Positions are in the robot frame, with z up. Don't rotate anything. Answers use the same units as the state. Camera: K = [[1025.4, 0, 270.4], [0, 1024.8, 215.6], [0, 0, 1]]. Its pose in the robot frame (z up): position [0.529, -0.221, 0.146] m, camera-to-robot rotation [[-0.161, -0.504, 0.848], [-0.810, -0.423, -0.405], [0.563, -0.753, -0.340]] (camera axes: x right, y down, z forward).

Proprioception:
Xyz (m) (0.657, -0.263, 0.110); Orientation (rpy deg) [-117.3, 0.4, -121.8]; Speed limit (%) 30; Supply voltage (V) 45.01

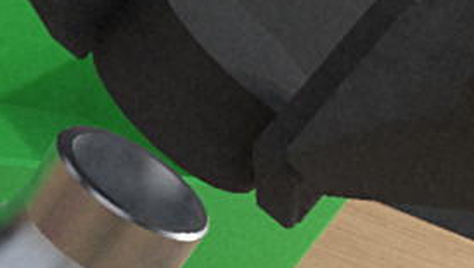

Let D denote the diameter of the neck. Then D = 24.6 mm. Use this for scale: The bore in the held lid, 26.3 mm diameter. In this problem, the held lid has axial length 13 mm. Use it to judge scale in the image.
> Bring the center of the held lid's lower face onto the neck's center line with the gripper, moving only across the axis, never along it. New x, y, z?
(0.657, -0.263, 0.110)
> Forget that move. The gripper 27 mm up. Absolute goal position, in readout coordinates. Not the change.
(0.657, -0.263, 0.137)
